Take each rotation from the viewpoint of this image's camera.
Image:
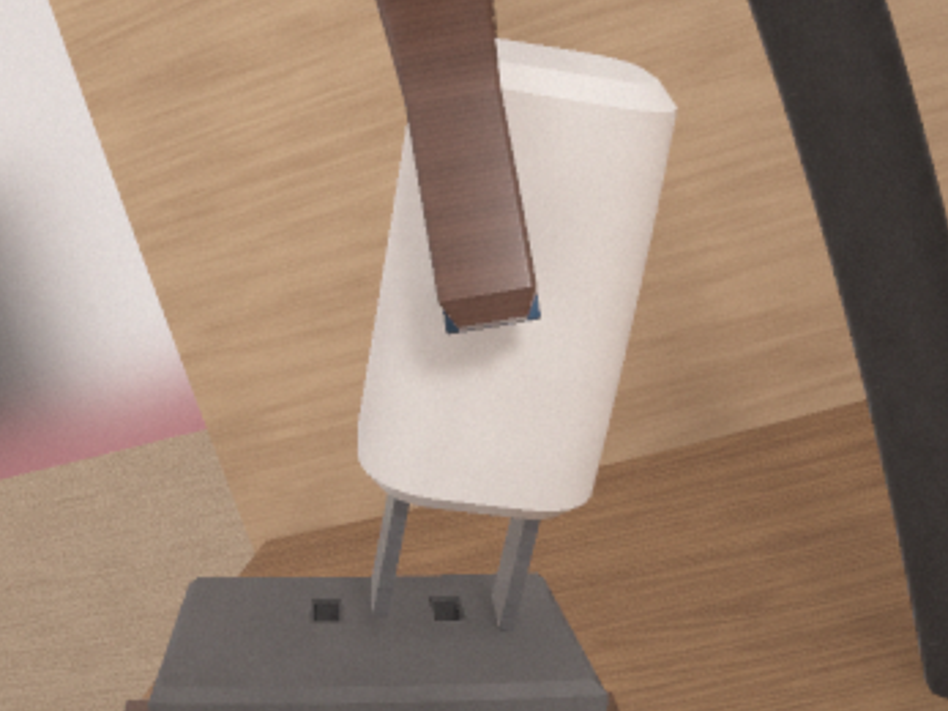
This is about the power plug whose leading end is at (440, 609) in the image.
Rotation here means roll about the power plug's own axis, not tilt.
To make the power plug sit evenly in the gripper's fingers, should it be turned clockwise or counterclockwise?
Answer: Clockwise
